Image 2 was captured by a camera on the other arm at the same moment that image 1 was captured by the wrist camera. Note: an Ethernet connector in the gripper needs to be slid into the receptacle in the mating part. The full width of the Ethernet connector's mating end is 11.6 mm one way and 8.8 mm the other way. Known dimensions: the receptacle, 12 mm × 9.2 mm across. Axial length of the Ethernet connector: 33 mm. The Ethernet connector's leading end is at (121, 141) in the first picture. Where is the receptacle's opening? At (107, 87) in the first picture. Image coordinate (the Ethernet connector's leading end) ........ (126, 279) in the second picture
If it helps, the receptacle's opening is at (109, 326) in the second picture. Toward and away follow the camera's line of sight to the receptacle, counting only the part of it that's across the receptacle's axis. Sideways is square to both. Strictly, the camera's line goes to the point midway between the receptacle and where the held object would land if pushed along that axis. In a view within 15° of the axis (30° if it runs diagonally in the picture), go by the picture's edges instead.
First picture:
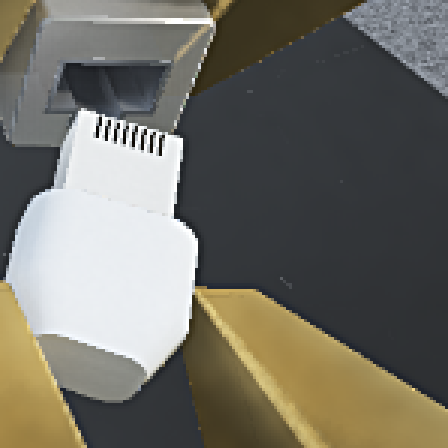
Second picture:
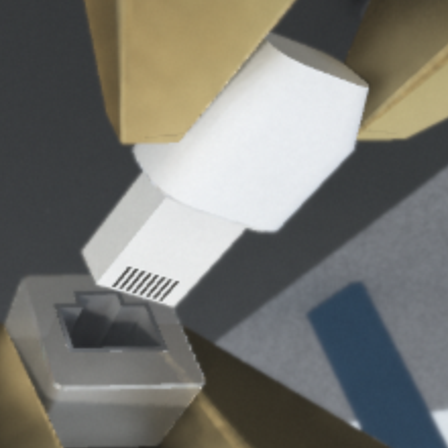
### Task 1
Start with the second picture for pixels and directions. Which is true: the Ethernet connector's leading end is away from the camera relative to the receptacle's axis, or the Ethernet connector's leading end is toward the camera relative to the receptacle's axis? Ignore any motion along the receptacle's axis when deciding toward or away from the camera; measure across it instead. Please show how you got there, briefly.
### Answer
The second picture: tip at (126, 279), receptacle at (109, 326)
The first picture: tip at (121, 141), receptacle at (107, 87)
Let g be the gap along the axis, d the offset away from the second picture's camera, and s the offset to the right in the second picture
s ≈ -1.0 mm
In the second picture it looks 6.5 mm out along the axis: 0.68 g + 0.74 d = 6.5
In the first picture it looks -0.9 mm across the axis (right is positive): -0.93 d - 0.38 s = -0.9
Solving: g = 8.1 mm, d = 1.4 mm
So: away

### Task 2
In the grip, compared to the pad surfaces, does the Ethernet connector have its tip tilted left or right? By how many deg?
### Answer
19° left

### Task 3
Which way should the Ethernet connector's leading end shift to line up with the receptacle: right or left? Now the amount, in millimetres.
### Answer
1.0 mm right

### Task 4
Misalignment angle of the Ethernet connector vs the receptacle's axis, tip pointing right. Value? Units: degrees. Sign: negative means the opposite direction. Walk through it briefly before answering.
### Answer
Tip at (126, 279)
30 mm back along its center line: (293, 80)
If it were straight, that would be at (226, 91)
The difference has a component of 56.0 px right
At about 10.48 px/mm, that's 56.0 / 10.48 = 5.3 mm
Its back end leans asin(5.3 / 30) = 10° that way, so its tip points left
So: -10

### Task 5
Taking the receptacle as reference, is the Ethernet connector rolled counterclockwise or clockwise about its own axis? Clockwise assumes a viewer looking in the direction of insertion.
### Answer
clockwise

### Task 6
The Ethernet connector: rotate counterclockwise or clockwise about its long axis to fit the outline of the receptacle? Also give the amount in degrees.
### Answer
4° counterclockwise

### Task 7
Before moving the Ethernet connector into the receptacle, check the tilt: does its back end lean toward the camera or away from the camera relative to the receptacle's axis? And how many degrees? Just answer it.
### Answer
18° away

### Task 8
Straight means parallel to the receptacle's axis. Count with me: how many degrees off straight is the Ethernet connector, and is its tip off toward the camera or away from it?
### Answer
18 degrees, toward the camera.
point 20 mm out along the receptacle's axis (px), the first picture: (155, 199)
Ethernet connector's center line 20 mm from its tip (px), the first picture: (98, 271)
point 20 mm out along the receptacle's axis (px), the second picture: (164, 225)
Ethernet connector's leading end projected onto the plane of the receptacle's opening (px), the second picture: (106, 317)
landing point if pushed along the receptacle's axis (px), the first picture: (103, 98)

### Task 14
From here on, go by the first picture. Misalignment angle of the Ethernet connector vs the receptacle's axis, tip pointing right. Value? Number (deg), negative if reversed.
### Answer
21

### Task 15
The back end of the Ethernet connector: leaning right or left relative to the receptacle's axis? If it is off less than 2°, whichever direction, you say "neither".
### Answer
left
